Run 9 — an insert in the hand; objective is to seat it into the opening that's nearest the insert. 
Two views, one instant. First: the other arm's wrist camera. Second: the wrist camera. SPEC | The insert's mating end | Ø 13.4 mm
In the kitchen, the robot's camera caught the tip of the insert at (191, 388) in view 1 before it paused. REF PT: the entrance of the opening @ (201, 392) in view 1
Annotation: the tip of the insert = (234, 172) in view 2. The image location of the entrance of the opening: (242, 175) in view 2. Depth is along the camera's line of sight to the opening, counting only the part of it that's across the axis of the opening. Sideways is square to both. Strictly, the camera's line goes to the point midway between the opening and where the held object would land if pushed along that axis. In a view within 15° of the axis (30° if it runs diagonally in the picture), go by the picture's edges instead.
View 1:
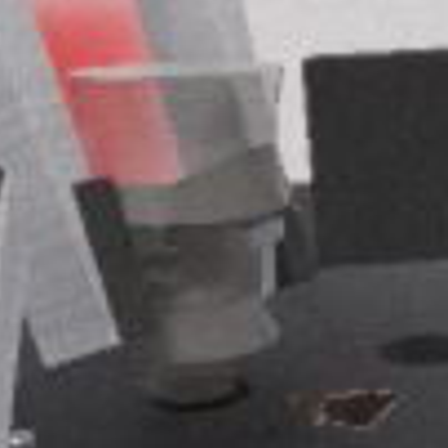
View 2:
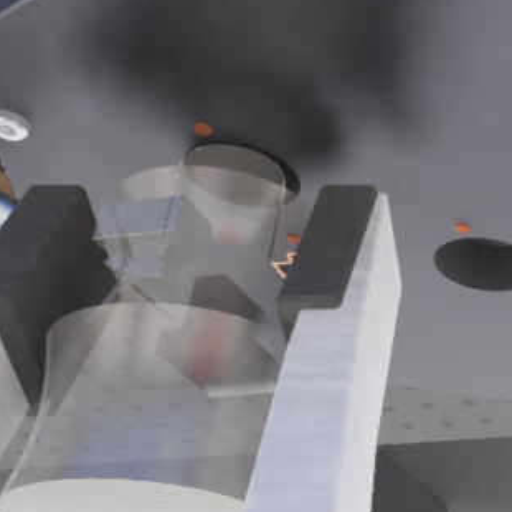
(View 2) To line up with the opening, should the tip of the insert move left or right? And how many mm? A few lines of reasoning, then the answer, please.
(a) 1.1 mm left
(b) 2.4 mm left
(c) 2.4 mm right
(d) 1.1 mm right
Tip at (234, 172), opening at (242, 175)
Gap along the axis ≈ 0.5 mm
Pushed straight in, it lands at (235, 169)
Its miss has a component of 8.7 px left
Scale that way ≈ 8.0 px/mm
Offset = 8.7 / 8.0 = 1.1 mm
So: d
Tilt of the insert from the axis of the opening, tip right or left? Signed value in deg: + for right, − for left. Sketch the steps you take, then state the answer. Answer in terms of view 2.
Tip at (234, 172)
30 mm back along its center line: (184, 383)
If it were straight, that would be at (168, 380)
The difference has a component of 16.2 px right
At about 9.03 px/mm, that's 16.2 / 9.03 = 1.8 mm
Its back end leans asin(1.8 / 30) = 3° that way, so its tip points left
So: -3
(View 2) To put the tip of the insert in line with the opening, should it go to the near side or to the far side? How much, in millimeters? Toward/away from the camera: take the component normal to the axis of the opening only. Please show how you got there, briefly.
View 2: tip at (234, 172), opening at (242, 175)
View 1: tip at (191, 388), opening at (201, 392)
Let g be the gap along the axis, d the offset away from view 2's camera, and s the offset to the right in view 2
s ≈ -1.1 mm
In view 2 it looks -0.2 mm out along the axis: 0.85 g + 0.53 d = -0.2
In view 1 it looks 0.7 mm out along the axis: 0.94 g - 0.31 d + 0.12 s = 0.7
Solving: g = 0.5 mm, d = -1.2 mm
So: 1.2 mm to the far side
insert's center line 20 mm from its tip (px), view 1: (185, 255)
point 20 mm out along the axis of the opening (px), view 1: (187, 260)
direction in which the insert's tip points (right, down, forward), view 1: [0.04, 0.99, 0.15]
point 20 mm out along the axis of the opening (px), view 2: (201, 308)
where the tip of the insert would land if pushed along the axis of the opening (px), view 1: (191, 392)
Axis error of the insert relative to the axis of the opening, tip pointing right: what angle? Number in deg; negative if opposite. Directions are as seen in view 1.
-3
